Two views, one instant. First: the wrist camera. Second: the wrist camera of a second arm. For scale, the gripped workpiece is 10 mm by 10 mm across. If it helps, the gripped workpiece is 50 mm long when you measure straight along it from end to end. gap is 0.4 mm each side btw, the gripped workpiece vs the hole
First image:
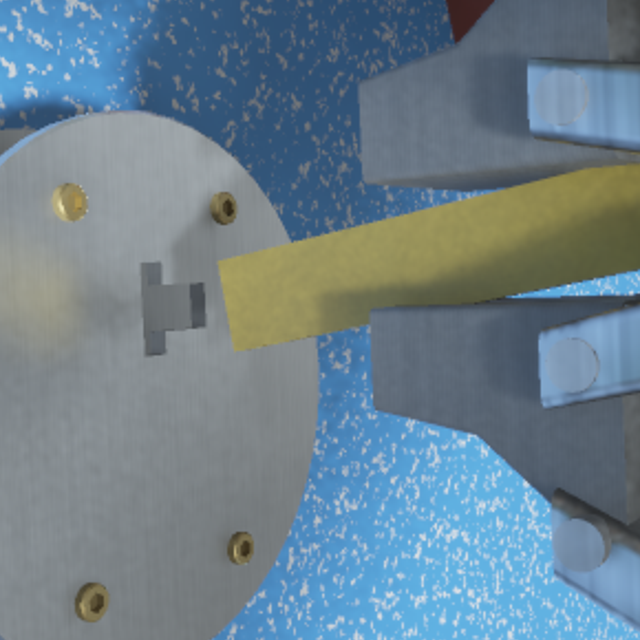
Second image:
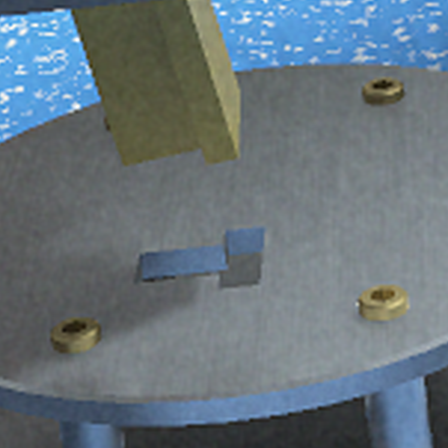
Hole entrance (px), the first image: [174, 307]
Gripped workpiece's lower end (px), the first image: [249, 304]
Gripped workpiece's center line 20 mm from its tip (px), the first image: [410, 268]
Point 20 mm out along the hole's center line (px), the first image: [312, 302]
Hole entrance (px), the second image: [199, 261]
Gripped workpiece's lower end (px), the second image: [182, 138]
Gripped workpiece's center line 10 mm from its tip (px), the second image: [149, 39]
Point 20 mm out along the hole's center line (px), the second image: [167, 43]
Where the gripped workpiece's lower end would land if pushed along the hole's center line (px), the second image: [200, 261]
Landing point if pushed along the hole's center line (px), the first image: [174, 307]
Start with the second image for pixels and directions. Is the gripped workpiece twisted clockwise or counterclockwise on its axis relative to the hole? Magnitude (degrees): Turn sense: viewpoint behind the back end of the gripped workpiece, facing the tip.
0°
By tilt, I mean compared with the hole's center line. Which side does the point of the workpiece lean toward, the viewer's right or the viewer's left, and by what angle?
The viewer's right, 9°
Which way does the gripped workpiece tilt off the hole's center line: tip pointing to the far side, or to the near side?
Far side
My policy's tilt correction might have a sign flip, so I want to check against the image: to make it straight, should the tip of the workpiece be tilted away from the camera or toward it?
The tip should be tilted toward the camera.
